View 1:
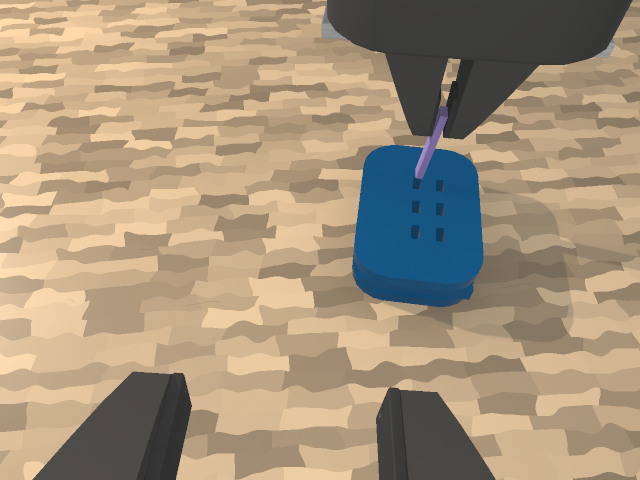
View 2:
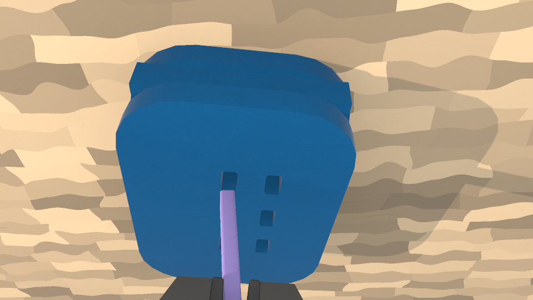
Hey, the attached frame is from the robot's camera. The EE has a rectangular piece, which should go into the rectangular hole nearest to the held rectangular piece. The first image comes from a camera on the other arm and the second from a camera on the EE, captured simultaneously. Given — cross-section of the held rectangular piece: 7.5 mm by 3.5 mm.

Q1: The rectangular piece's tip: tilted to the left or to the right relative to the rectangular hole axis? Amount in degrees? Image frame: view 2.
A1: left, 7.0°
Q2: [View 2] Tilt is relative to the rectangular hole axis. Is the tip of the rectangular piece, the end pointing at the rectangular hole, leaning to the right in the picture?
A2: No
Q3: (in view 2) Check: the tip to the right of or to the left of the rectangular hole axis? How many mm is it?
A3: 0.0 mm
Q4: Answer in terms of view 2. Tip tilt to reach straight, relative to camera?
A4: 3.7° toward the camera.
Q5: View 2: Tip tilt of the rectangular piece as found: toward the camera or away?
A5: As found, the tip is tilted 3.7° away from the camera.
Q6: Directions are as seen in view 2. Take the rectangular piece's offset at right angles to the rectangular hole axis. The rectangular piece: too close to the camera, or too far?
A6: Too close
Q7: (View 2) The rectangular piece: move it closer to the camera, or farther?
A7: Farther
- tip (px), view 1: (419, 173)
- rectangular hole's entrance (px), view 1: (416, 183)
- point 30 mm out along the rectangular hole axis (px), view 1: (427, 139)
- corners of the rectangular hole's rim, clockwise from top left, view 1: (413, 177), (421, 177), (420, 189), (412, 188)
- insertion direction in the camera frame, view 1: [0.01, 0.58, 0.81]
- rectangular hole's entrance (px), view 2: (229, 181)
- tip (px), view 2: (227, 200)
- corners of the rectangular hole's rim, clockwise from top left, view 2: (221, 171), (237, 172), (236, 191), (220, 190)
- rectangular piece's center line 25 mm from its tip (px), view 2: (231, 291)
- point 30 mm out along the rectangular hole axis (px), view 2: (217, 289)
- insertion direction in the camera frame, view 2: [0.03, -0.73, 0.68]
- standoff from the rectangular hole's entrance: 6.5 mm
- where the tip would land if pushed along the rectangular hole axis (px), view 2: (229, 180)
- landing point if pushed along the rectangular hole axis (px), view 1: (417, 182)
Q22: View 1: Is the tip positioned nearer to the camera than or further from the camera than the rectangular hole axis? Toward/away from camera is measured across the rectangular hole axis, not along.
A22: further
